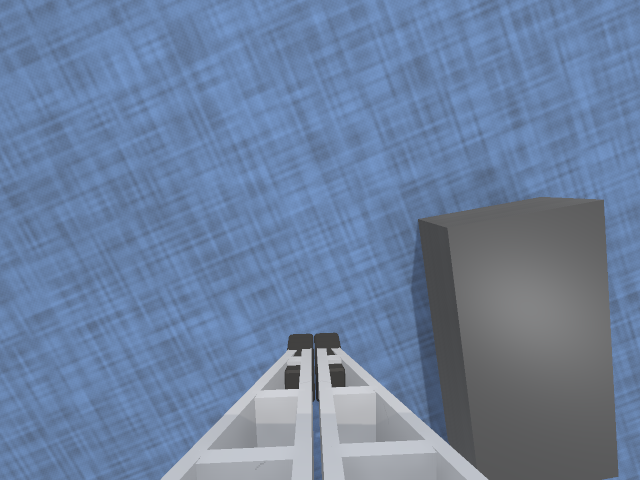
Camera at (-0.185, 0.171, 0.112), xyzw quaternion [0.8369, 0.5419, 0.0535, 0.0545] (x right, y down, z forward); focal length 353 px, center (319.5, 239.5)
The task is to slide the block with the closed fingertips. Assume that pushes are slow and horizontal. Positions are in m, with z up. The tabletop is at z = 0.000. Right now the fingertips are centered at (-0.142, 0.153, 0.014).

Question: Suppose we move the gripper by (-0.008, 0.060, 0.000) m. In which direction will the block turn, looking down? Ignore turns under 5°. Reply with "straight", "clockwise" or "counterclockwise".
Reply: clockwise

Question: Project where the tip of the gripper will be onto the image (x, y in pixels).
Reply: (496, 238)

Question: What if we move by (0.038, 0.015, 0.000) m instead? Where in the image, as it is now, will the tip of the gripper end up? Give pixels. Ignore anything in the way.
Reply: (409, 432)
